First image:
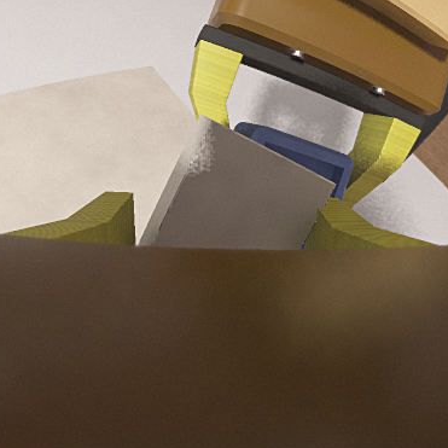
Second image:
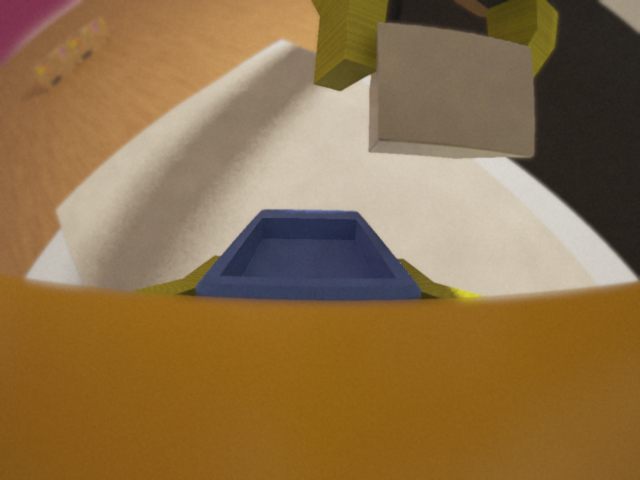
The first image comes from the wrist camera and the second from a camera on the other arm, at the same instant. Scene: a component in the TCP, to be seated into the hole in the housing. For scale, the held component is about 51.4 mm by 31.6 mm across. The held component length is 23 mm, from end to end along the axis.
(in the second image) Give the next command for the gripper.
Turn the component 9° counterclockwise, as seen from its tail end. Move the component 31 mm left and 6 mm closer to the camera. Then push it straight in.
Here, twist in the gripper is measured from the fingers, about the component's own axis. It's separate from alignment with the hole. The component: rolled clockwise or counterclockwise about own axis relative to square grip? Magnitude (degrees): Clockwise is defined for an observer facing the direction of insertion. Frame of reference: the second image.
clockwise, 26°
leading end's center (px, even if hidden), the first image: (210, 223)
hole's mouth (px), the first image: (283, 223)
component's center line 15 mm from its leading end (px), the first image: (218, 244)
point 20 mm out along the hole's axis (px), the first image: (302, 243)
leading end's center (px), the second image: (430, 152)
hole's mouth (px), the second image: (308, 238)
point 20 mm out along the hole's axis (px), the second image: (310, 161)
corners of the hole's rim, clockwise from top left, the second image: (262, 217), (356, 219), (396, 278), (219, 275)
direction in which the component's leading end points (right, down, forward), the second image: [-0.02, 0.97, 0.25]
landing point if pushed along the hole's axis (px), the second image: (423, 241)
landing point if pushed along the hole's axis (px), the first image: (201, 201)
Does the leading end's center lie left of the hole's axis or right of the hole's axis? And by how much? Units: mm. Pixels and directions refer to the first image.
left, 30 mm
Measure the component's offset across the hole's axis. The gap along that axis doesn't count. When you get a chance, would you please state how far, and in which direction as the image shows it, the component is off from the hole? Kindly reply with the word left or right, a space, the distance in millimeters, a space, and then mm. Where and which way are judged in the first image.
left 30 mm
